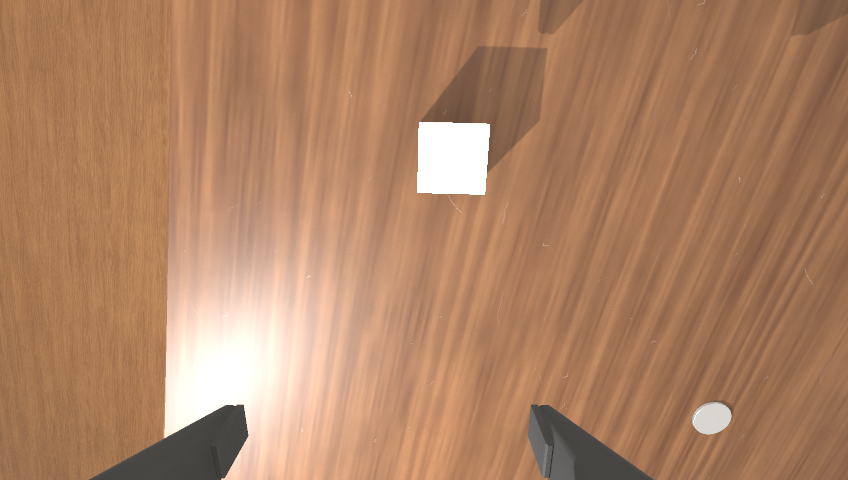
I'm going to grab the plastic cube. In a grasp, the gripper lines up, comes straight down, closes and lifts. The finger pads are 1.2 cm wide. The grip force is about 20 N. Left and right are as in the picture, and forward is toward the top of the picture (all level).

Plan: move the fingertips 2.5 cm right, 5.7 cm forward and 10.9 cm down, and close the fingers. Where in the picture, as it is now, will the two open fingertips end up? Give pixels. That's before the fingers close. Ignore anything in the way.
(368, 181) and (528, 182)

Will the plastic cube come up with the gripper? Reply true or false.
true
